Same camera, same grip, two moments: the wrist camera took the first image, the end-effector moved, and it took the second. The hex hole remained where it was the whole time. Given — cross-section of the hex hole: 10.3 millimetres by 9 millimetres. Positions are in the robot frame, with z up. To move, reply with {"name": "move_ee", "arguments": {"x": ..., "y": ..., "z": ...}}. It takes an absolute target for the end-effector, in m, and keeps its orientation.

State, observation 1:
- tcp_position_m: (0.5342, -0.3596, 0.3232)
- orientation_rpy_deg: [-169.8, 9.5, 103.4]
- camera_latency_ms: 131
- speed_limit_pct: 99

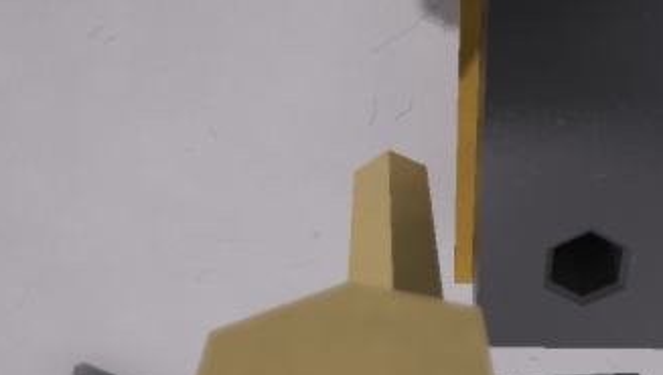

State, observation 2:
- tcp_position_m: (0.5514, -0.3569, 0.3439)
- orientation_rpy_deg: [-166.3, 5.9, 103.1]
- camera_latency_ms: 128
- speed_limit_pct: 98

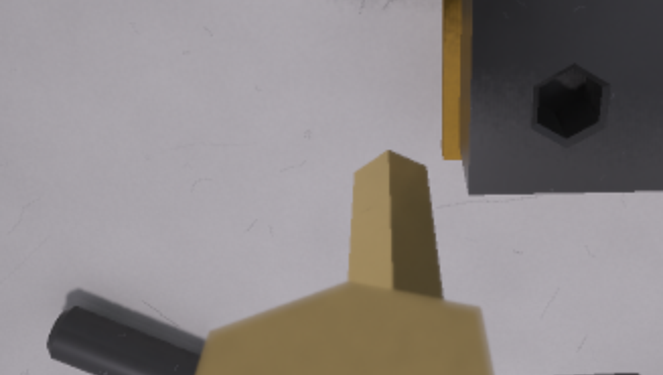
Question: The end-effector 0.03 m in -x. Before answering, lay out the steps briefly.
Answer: Now at (0.5514, -0.3569, 0.3439)
Move by (-0.0300, 0.0000, 0.0000)
x: 0.5514 - 0.0300 = 0.5214
y: -0.3569 + 0.0000 = -0.3569
z: 0.3439 + 0.0000 = 0.3439
Final answer: {"name": "move_ee", "arguments": {"x": 0.5214, "y": -0.3569, "z": 0.3439}}
